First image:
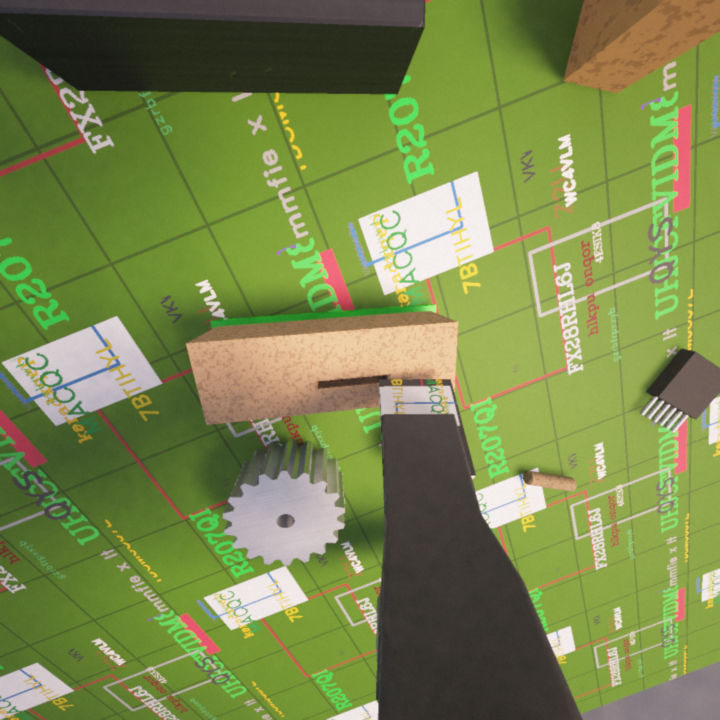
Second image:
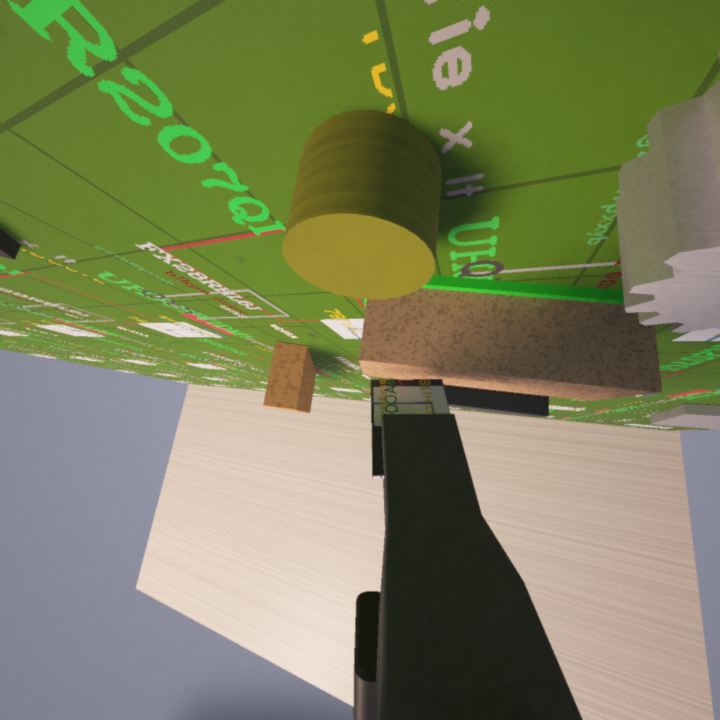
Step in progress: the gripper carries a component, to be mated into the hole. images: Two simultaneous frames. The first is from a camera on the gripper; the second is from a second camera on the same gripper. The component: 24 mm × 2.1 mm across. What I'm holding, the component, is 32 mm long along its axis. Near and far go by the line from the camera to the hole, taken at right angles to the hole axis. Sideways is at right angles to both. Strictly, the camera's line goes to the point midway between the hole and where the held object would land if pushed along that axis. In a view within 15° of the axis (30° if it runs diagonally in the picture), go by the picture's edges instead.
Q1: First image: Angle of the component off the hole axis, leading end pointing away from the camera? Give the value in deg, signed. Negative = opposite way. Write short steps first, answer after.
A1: Leading end at [414, 380]
10 mm back along its center line: [418, 405]
If it were straight, that would be at [423, 393]
The difference has a component of 11.5 px away from the camera
At about 2.83 px/mm, that's 11.5 / 2.83 = 4.1 mm
Its tail end leans asin(4.1 / 10) = 24° that way, so its leading end points towards the camera
Final answer: -24
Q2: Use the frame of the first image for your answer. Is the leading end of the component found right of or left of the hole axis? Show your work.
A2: Leading end at [414, 380], hole at [353, 382]
Gap along the axis ≈ 3.2 mm
Pushed straight in, it lands at [411, 377]
Its miss has a component of 54.9 px right
Scale that way ≈ 2.89 px/mm
Offset = 54.9 / 2.89 = 19.0 mm
Final answer: right
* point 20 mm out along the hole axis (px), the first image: [359, 410]
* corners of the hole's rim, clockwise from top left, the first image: [316, 382], [388, 375], [388, 382], [317, 389]
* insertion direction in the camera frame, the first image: [-0.11, -0.30, 0.95]
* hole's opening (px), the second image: [468, 378]
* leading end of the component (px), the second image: [405, 380]
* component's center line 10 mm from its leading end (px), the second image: [409, 406]
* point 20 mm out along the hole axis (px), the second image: [465, 440]
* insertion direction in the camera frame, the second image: [0.12, -0.97, 0.22]
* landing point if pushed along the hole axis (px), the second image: [406, 371]
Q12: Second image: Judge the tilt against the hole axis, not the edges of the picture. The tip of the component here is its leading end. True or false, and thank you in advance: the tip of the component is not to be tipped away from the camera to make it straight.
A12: True
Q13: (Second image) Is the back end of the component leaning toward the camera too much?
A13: Yes
